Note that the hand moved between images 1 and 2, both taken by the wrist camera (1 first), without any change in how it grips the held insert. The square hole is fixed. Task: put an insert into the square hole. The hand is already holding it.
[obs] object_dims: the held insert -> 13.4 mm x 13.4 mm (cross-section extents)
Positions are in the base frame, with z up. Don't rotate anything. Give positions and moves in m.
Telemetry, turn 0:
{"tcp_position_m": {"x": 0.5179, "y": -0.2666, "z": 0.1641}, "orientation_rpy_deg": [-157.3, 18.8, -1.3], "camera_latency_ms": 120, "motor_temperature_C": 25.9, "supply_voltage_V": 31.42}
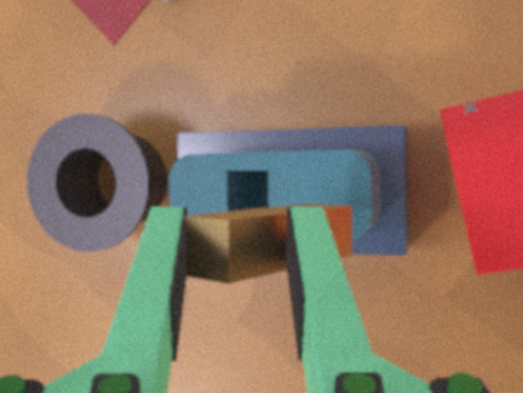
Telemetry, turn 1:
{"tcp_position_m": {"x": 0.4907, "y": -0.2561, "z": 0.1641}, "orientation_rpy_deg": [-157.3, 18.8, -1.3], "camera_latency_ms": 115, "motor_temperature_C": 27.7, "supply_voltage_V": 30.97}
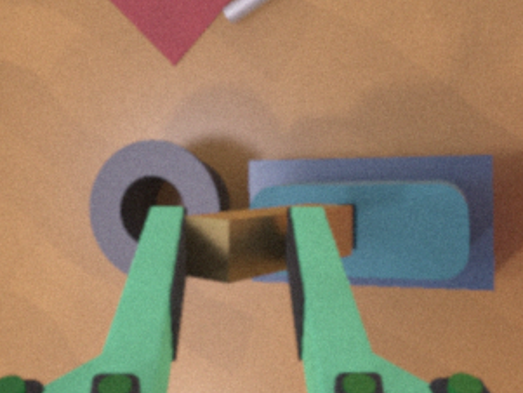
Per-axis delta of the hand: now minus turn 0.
{"x": -0.0272, "y": 0.0105, "z": 0.0000}
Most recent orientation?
[-157.3, 18.8, -1.3]
